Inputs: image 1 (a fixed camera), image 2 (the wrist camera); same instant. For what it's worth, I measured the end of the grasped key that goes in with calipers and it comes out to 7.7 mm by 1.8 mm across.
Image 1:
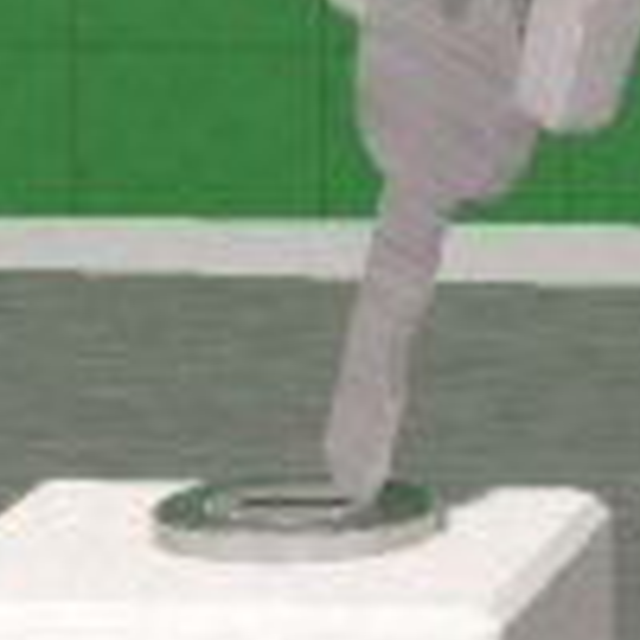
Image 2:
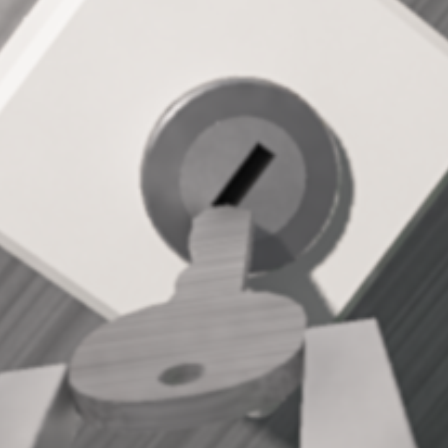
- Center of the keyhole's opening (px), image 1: (294, 502)
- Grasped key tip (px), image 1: (353, 497)
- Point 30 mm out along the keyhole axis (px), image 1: (293, 126)
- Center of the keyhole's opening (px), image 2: (243, 179)
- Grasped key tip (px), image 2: (218, 215)
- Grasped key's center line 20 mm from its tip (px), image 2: (205, 286)
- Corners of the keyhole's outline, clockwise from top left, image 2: (257, 141), (276, 155), (228, 218), (210, 204)
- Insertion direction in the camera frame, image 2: [-0.21, -0.17, 0.96]
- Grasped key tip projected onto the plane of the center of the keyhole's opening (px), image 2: (218, 214)
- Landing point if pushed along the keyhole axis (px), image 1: (353, 503)

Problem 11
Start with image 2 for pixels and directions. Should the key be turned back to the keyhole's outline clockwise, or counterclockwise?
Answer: counterclockwise

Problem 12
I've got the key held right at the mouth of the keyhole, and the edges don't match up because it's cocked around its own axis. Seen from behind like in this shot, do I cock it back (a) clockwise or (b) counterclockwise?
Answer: b

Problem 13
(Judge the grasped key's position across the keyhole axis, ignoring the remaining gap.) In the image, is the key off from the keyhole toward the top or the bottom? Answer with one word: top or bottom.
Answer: bottom

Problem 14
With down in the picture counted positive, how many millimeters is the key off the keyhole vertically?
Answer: 3.6 mm

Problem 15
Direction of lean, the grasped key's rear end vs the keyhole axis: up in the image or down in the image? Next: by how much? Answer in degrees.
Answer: 7.5° down

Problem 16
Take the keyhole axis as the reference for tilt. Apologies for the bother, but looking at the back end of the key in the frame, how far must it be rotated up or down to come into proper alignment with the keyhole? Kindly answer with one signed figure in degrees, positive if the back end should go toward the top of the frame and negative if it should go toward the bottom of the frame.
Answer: +7.5°

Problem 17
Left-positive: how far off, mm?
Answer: 2.8 mm

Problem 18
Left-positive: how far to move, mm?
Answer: -2.8 mm

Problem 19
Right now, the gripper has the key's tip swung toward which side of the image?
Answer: Right

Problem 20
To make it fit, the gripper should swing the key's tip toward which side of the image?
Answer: Left

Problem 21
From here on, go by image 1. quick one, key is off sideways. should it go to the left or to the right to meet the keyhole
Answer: to the left
